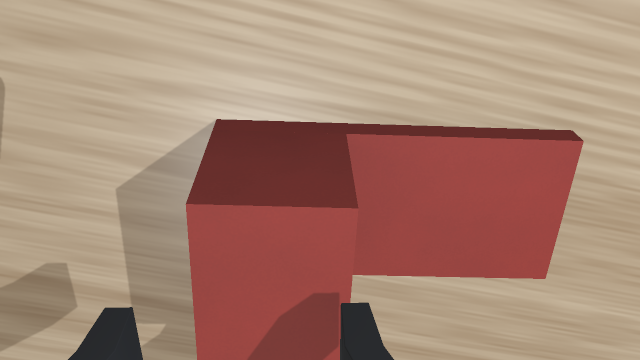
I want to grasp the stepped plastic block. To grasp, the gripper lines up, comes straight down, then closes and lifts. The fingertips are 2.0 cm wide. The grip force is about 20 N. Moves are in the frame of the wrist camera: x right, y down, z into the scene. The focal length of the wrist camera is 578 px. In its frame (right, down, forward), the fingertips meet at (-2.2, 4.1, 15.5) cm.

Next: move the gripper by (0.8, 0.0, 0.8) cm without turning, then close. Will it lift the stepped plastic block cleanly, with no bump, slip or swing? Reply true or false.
false
